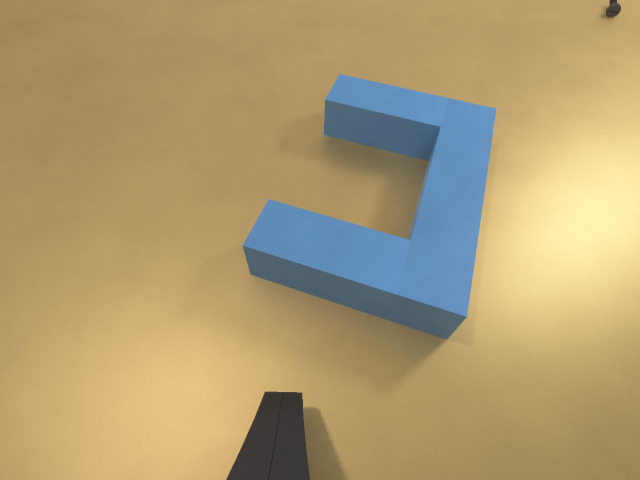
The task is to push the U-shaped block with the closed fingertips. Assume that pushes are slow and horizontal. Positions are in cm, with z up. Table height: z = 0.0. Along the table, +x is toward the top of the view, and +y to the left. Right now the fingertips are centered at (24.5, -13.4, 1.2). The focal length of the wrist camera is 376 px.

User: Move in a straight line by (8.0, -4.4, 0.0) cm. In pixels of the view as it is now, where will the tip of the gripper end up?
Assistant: (389, 212)

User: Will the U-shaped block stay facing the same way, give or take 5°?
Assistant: Yes
